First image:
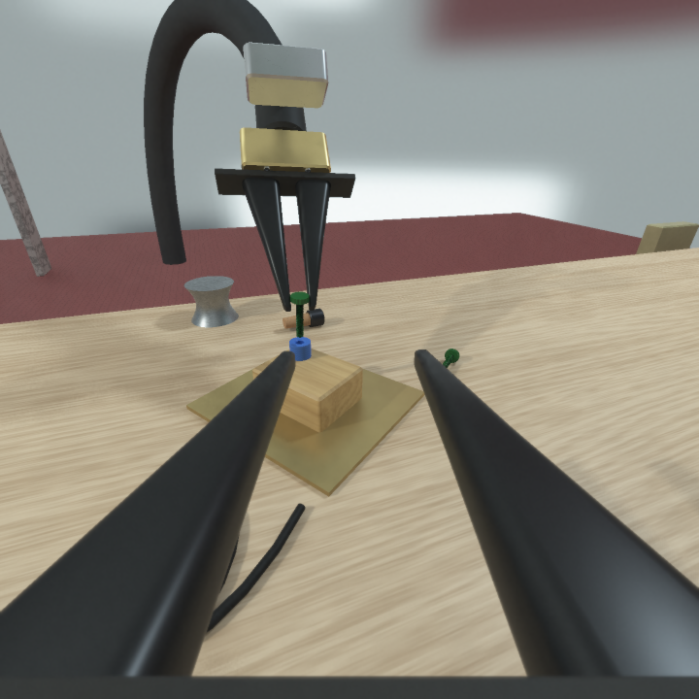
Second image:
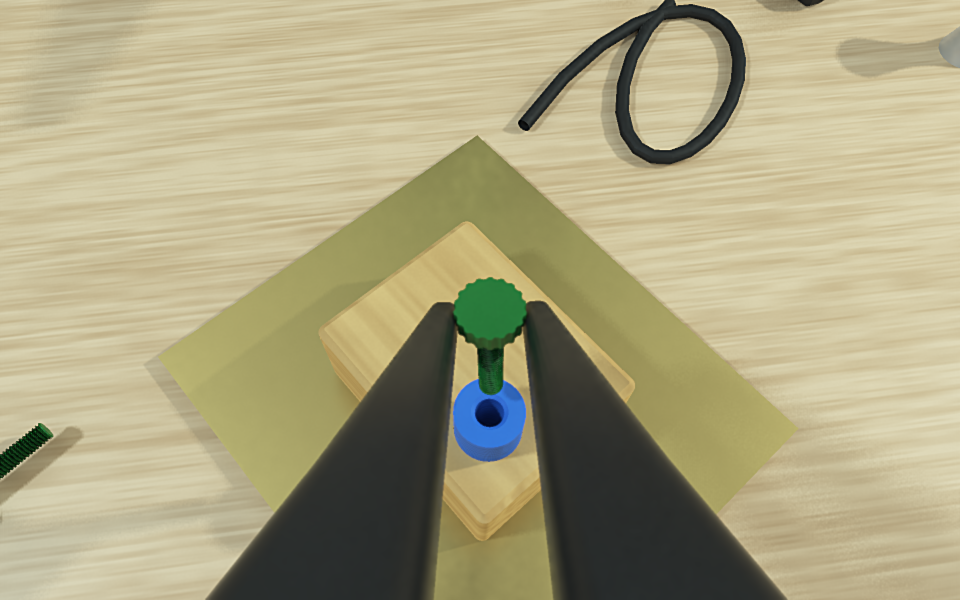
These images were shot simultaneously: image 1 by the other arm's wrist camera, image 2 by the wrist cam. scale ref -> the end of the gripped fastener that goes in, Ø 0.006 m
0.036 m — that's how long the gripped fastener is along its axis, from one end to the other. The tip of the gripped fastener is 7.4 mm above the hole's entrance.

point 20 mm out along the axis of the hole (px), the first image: (298, 319)
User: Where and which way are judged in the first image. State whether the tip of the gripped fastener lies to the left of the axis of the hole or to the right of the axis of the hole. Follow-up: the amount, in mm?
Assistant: 0 mm
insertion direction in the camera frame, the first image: [-0.01, 0.88, 0.48]
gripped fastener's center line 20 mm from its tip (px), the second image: (490, 344)
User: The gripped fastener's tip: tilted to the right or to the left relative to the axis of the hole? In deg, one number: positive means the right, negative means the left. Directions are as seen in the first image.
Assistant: -2
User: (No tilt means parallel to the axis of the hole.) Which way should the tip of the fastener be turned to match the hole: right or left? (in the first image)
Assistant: Right
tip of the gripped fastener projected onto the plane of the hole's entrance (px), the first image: (300, 344)
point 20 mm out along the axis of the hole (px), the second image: (492, 383)
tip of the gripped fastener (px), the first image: (299, 335)
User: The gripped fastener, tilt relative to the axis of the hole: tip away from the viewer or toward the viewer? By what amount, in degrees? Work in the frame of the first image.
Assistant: 5° away
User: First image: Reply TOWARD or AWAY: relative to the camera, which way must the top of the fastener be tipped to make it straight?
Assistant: AWAY
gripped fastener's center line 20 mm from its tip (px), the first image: (299, 313)
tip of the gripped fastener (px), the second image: (490, 384)
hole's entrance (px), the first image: (299, 341)
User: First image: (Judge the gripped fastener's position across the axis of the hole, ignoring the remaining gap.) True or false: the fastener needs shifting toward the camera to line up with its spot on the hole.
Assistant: False
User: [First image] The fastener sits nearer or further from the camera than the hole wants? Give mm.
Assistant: Nearer, 4 mm.
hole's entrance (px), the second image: (489, 411)
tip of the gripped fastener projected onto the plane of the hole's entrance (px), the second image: (489, 394)
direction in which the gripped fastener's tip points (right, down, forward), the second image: [0.02, 0.52, 0.85]
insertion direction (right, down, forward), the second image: [-0.02, 0.44, 0.90]
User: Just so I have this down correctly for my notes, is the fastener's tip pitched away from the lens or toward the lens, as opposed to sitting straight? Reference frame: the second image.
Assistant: Toward
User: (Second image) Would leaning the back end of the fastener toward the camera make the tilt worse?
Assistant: No
